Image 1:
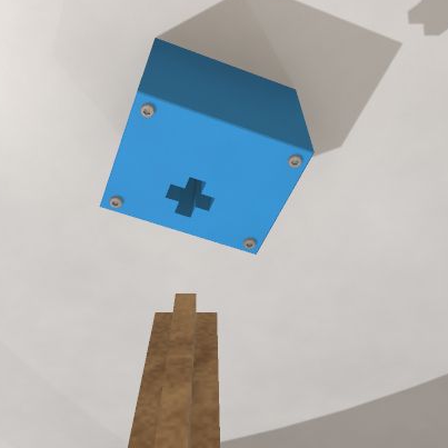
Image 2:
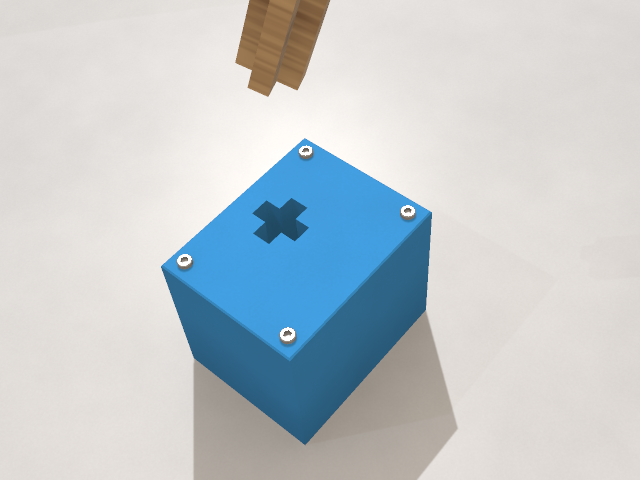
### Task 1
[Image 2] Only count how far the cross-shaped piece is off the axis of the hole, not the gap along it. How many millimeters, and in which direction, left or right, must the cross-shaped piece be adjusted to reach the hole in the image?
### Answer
4 mm, left
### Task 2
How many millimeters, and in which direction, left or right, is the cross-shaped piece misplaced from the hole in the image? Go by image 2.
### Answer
4 mm, right
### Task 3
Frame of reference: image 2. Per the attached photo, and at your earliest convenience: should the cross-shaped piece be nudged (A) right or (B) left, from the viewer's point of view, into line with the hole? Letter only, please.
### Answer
B
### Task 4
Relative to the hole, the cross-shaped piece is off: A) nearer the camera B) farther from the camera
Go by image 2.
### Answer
A
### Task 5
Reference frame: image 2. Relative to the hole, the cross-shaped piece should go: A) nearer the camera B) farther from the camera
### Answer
B
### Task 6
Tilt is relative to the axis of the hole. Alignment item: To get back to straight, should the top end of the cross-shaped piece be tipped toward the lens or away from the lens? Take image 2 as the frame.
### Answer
The top end should be tipped 10° away from the lens.
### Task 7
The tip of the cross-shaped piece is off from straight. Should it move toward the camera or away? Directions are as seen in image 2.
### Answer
toward
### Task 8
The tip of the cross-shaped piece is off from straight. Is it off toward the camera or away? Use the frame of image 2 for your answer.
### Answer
away
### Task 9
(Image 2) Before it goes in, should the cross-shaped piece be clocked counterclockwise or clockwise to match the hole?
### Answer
clockwise
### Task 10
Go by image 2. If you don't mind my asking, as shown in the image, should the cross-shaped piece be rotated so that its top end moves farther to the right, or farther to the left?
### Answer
Its top end should move 16° farther to the left.
